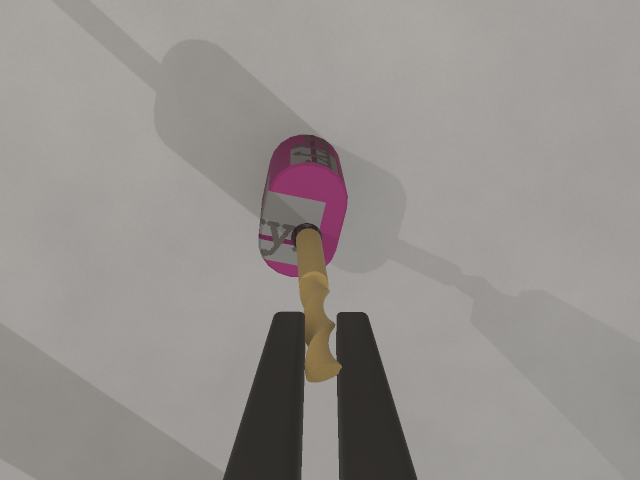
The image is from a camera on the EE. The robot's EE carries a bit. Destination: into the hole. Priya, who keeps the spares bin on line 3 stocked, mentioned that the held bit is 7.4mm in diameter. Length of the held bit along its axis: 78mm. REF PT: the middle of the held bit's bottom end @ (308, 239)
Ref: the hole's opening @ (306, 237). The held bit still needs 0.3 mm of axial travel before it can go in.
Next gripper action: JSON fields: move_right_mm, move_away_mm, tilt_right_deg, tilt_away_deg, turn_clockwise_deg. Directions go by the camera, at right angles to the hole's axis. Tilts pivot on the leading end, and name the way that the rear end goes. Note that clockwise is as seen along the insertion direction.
{"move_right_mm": -0.5, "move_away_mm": -0.6, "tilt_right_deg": -1, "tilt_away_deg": 3, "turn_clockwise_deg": 0}
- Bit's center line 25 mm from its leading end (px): (312, 271)
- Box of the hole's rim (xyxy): [291, 223, 321, 251]
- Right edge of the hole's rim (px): (321, 236)
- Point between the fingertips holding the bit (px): (320, 329)
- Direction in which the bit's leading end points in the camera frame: [-0.05, -0.33, 0.94]
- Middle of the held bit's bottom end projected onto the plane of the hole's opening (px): (308, 239)
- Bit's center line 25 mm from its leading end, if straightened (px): (310, 276)
